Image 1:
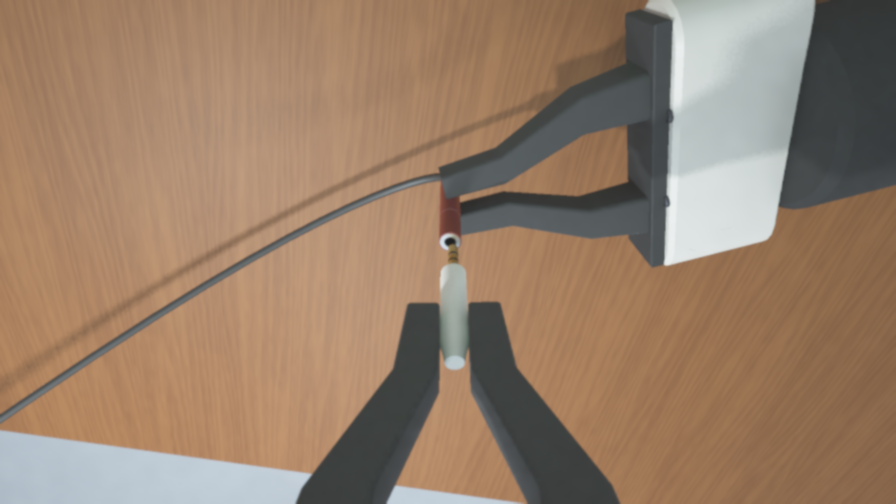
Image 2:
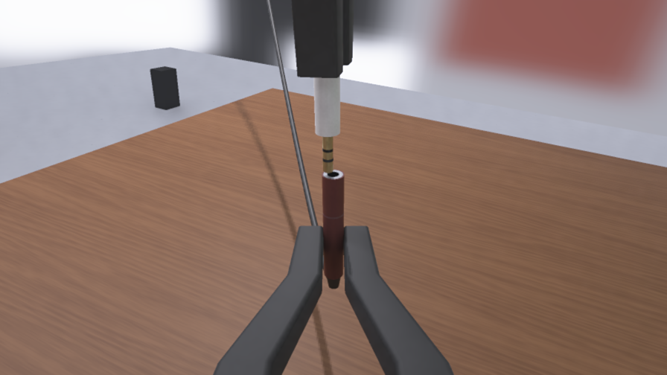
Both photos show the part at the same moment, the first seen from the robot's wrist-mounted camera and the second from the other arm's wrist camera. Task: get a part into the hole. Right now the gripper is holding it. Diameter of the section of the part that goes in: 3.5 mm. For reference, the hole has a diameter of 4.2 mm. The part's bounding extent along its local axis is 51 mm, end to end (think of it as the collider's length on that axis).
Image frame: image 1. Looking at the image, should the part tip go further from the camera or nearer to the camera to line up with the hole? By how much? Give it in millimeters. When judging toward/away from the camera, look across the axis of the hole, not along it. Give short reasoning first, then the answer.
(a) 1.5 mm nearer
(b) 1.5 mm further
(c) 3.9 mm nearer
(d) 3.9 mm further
Image 1: tip at [453, 247], hole at [450, 242]
Image 2: tip at [328, 171], hole at [333, 174]
Let g be the gap along the axis, d the offset away from image 1's camera, and s the offset to the right in image 1
s ≈ 0.9 mm
In image 1 it looks 2.0 mm out along the axis: 0.57 g + 0.82 d = 2.0
In image 2 it looks 0.9 mm out along the axis: 0.89 g + 0.09 d - 0.44 s = 0.9
Solving: g = 1.3 mm, d = 1.5 mm
Final answer: a
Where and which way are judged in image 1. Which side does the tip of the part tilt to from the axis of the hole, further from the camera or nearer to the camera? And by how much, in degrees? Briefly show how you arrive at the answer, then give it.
If it were straight, the part would be seen about 35° from end-on
It's seen about 35° from end-on
Its back end leans 35 - 35 = 0°
Final answer: 0 deg
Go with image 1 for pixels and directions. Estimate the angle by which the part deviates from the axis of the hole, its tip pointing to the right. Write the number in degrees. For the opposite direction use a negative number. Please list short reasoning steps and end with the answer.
Tip at [453, 247]
50 mm back along its center line: [454, 360]
If it were straight, that would be at [454, 360]
The difference has a component of 0.0 px to the right
At about 3.9 px/mm, that's 0.0 / 3.9 = 0.0 mm
Its back end leans asin(0.0 / 50) = 0° that way
Final answer: 0
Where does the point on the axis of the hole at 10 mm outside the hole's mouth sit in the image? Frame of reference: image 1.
[450, 259]
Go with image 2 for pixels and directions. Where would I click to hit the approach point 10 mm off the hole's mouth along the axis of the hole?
[333, 147]
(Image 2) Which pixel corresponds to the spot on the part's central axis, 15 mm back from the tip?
[327, 129]
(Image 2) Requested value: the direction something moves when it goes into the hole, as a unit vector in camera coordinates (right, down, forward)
[0.00, 0.88, 0.48]
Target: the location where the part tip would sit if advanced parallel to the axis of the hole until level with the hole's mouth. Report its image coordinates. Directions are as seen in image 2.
[328, 175]
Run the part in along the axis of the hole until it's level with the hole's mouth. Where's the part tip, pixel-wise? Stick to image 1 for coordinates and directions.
[452, 245]
